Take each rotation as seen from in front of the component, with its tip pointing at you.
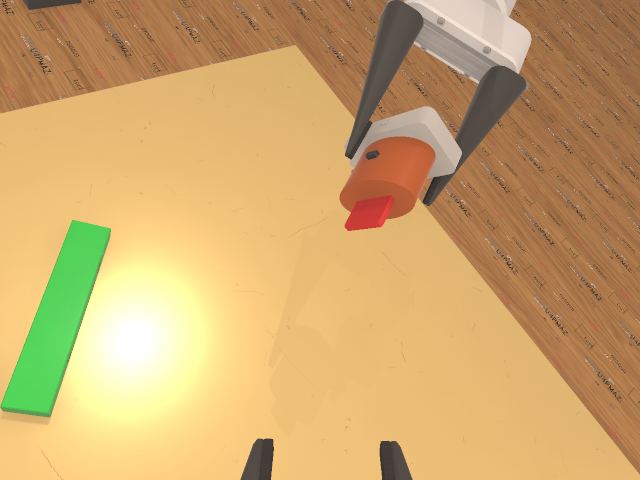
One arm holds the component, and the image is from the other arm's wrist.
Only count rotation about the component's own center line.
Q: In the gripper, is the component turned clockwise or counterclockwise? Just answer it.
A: Clockwise
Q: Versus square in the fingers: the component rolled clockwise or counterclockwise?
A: Clockwise
